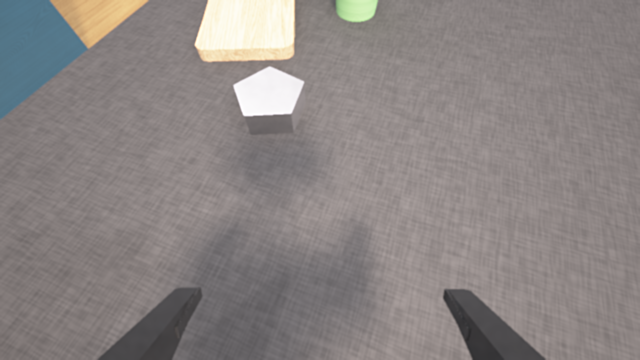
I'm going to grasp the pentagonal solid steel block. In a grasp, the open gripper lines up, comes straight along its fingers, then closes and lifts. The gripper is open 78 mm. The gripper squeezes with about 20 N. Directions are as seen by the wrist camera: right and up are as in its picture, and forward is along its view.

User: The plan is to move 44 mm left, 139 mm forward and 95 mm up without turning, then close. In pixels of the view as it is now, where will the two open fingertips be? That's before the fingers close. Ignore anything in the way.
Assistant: [219, 108] and [314, 108]

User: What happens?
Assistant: It slips out as the fingers close.
